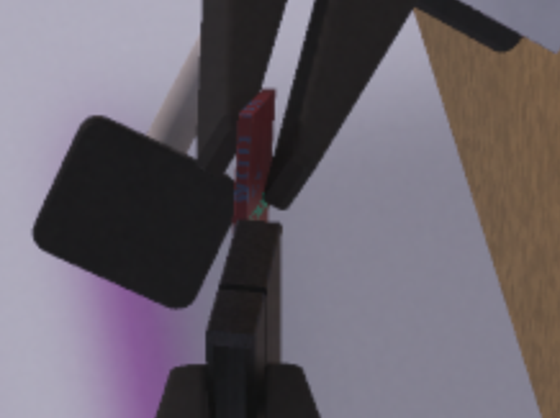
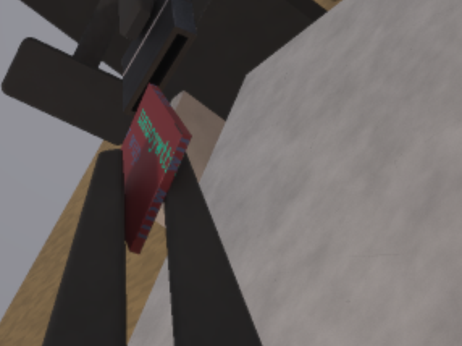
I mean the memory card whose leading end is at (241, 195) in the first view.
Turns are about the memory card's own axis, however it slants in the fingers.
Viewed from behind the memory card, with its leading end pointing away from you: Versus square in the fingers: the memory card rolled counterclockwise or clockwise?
Clockwise
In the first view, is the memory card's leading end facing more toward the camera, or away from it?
Toward
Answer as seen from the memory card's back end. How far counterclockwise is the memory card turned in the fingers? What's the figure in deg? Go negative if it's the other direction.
-26
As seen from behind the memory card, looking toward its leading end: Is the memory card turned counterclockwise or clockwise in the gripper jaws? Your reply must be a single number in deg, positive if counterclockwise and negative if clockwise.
-26
